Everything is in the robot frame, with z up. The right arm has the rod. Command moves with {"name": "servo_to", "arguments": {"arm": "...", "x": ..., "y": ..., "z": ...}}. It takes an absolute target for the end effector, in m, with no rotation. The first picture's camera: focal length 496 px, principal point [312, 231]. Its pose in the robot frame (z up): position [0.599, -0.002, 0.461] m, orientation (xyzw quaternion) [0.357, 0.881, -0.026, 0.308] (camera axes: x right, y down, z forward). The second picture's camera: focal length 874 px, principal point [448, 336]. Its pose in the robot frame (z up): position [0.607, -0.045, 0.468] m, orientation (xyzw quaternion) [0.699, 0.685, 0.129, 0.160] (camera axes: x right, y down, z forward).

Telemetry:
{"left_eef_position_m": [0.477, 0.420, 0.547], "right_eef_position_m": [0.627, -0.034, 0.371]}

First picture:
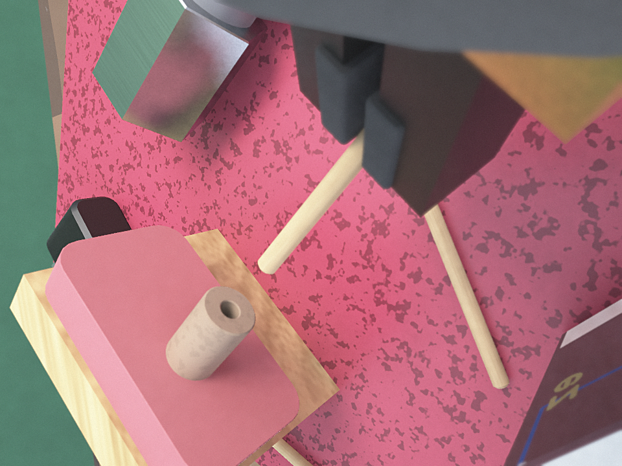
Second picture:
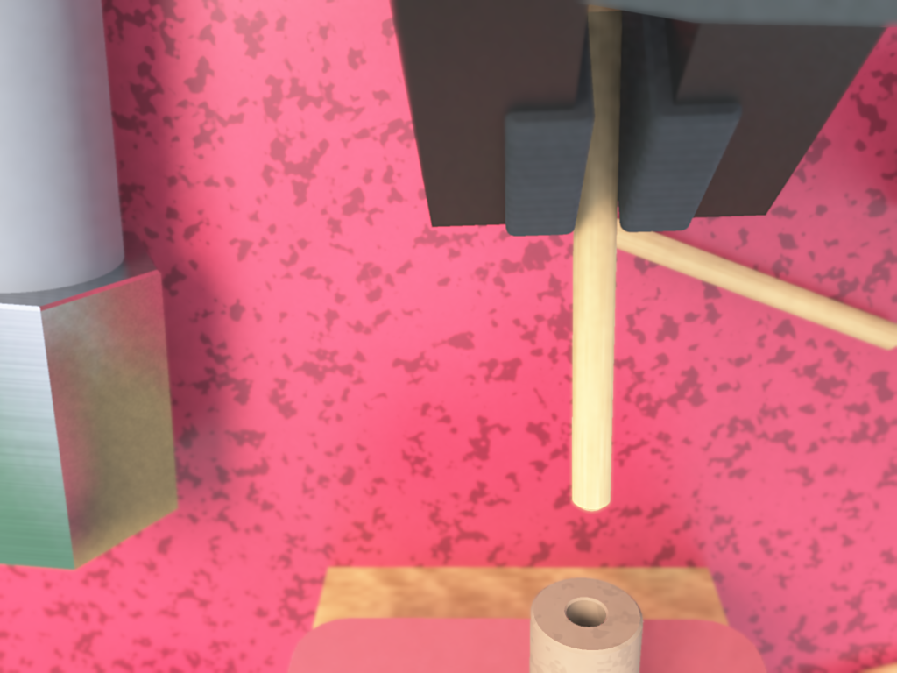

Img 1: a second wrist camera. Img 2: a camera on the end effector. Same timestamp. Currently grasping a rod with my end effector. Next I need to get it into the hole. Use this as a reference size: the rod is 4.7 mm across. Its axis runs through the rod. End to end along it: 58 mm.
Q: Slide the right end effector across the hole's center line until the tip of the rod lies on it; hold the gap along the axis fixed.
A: {"name": "servo_to", "arguments": {"arm": "right", "x": 0.627, "y": -0.034, "z": 0.371}}
